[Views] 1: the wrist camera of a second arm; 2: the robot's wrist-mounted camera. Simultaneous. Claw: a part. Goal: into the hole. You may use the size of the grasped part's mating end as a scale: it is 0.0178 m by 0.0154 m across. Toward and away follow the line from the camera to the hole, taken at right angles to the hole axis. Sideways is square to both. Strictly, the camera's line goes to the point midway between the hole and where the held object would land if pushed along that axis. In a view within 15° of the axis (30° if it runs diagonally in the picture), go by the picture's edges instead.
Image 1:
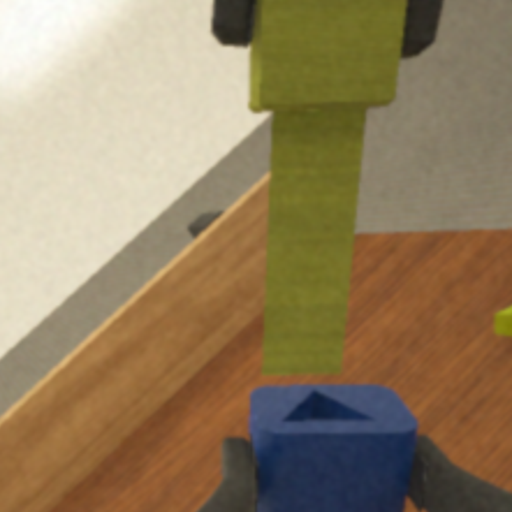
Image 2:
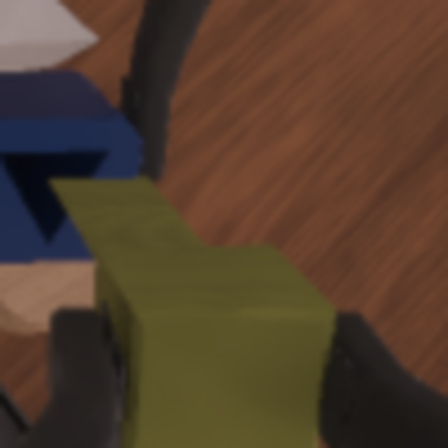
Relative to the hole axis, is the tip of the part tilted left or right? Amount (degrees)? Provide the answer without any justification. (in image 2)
0°

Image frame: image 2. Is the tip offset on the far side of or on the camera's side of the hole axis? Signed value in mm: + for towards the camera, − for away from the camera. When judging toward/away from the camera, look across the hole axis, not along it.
-4

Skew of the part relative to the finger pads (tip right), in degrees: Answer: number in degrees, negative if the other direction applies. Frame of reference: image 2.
-6

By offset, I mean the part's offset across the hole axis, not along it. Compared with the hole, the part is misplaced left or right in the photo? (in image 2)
Right

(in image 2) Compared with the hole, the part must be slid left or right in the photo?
Left

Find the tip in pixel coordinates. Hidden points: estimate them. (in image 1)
(297,366)

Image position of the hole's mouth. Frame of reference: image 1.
(323,409)

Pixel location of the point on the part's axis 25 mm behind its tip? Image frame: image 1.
(304,258)

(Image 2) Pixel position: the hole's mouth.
(51,183)

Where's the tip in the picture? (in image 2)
(96,205)

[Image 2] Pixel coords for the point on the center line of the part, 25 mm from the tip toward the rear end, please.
(128,253)

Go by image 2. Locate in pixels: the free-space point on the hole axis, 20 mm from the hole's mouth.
(70,218)

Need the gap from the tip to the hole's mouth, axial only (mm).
11

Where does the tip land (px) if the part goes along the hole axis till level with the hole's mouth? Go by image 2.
(85,188)

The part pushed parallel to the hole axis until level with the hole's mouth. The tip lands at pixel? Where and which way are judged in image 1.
(295,408)
